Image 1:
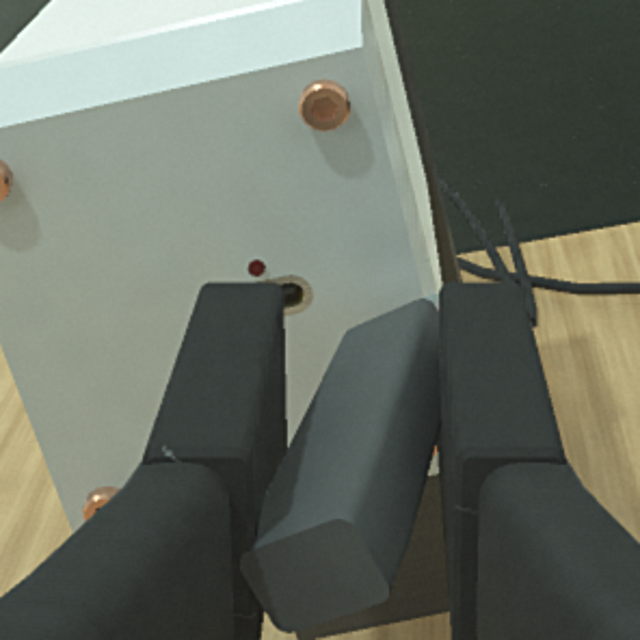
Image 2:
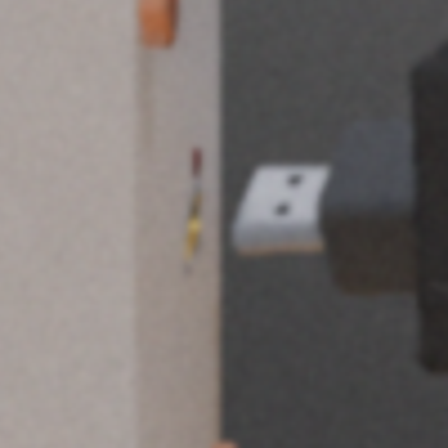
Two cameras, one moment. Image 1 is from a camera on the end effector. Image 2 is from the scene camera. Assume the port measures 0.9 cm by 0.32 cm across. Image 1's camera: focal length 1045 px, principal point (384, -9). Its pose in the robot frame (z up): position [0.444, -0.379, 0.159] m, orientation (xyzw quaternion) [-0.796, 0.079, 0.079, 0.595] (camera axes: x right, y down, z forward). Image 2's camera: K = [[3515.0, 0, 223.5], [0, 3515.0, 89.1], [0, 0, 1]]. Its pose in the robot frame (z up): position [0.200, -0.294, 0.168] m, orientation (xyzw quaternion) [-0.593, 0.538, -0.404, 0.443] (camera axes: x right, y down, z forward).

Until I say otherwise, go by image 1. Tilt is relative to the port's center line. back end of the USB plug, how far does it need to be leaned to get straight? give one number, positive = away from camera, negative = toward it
+5°

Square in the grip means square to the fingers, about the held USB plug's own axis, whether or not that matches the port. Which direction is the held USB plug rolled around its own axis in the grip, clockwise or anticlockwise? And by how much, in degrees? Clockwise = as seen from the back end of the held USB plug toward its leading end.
30 degrees anticlockwise

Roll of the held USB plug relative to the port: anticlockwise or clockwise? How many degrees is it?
18 degrees anticlockwise

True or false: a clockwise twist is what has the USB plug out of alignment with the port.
False

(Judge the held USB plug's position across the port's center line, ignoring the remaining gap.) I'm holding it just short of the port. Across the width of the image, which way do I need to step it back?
To the left.

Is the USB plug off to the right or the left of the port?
It's off to the right.
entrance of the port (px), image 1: (266, 299)
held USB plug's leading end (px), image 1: (414, 311)
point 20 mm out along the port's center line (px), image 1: (250, 414)
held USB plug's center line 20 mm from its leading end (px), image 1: (376, 411)
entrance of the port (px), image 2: (193, 226)
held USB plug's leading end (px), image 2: (247, 210)
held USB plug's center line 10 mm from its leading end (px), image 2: (383, 206)
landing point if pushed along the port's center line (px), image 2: (217, 209)
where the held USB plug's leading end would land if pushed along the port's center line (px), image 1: (413, 301)
